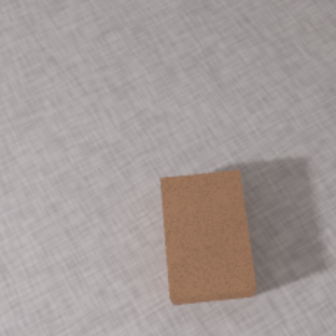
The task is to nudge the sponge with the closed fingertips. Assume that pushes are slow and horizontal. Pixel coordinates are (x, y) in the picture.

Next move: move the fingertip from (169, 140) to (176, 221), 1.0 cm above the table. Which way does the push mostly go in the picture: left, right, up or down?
down

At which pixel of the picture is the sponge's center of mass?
(206, 237)

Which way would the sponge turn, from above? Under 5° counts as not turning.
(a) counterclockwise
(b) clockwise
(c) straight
a
